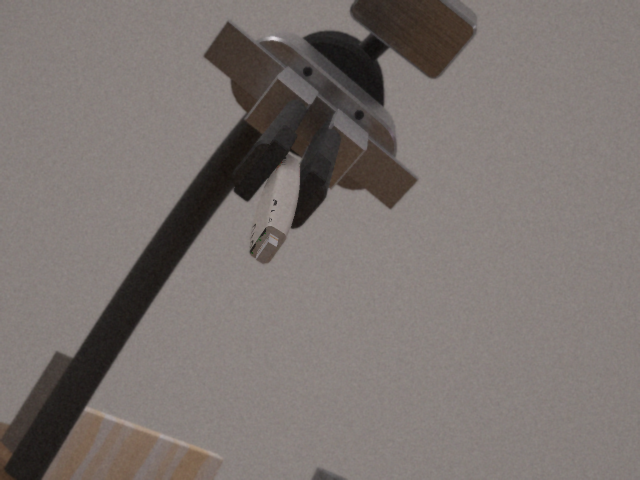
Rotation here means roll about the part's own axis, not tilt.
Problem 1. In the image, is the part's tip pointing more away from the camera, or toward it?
Toward
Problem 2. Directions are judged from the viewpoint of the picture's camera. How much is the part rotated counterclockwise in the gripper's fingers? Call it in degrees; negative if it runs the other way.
5
